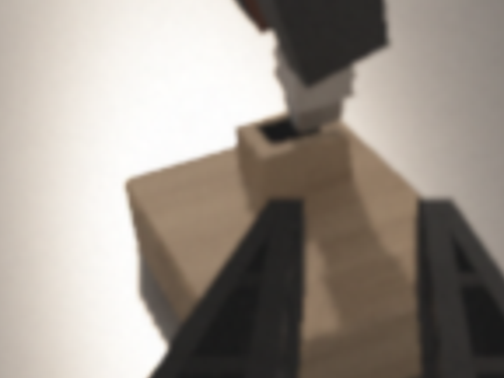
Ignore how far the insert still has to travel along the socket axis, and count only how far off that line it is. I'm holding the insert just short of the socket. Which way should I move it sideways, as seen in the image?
Left.
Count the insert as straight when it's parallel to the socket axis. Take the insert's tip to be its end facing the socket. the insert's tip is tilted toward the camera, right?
no
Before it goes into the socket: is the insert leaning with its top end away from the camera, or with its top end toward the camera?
toward
